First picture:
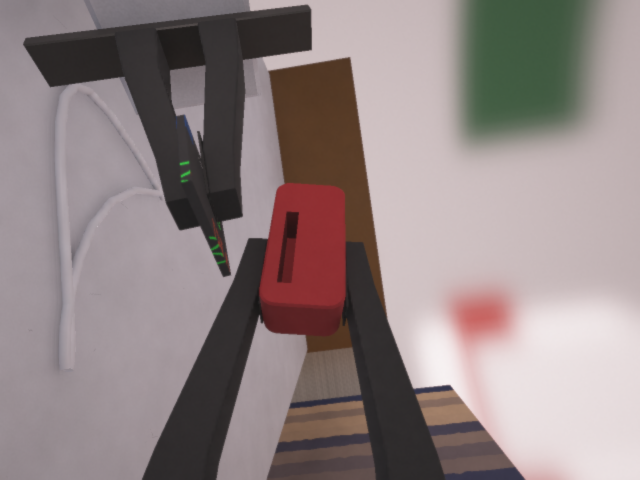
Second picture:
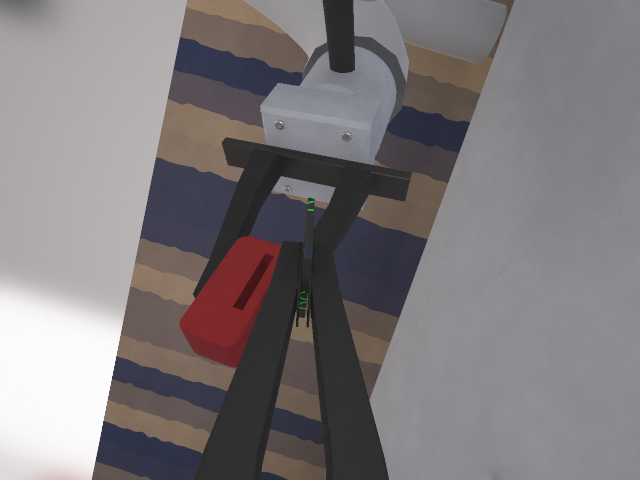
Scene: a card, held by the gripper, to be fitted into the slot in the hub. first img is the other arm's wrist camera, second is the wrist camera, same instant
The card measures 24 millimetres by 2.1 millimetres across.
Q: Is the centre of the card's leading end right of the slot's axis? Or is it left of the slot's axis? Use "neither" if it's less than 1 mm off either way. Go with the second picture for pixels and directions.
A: right

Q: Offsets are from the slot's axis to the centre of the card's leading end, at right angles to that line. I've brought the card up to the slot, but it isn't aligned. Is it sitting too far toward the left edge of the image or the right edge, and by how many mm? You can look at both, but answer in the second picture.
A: The right edge, 16.7 mm

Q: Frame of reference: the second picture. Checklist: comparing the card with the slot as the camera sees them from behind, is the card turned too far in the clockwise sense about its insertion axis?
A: No

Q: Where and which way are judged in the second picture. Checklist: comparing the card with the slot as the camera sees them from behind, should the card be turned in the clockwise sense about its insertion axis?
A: Yes

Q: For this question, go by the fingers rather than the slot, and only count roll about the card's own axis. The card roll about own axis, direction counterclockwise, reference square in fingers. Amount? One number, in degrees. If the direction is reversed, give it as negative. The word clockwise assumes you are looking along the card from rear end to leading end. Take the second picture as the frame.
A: 0

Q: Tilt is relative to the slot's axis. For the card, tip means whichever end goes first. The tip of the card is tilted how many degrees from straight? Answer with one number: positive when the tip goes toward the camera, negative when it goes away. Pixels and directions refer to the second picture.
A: -2°

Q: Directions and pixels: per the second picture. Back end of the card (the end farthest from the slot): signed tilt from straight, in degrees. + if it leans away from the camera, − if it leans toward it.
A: -2°

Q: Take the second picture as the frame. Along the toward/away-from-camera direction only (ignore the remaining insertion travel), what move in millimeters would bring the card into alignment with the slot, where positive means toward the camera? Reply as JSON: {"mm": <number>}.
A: {"mm": -7.6}

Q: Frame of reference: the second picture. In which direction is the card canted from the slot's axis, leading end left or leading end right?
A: left

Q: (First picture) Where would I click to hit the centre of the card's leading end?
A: (221, 242)

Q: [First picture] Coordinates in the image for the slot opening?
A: (288, 244)

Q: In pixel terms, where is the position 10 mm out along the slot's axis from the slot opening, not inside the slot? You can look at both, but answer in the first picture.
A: (288, 220)

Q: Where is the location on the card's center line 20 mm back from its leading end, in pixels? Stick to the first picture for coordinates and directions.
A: (200, 188)

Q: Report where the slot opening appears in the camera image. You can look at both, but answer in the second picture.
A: (254, 280)

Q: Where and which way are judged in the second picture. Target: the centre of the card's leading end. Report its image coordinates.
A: (303, 287)

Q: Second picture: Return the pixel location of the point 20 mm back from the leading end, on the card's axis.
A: (307, 251)

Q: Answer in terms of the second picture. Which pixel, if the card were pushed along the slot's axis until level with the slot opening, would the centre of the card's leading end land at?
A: (303, 290)

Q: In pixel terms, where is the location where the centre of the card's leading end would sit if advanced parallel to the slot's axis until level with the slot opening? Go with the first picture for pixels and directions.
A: (222, 245)
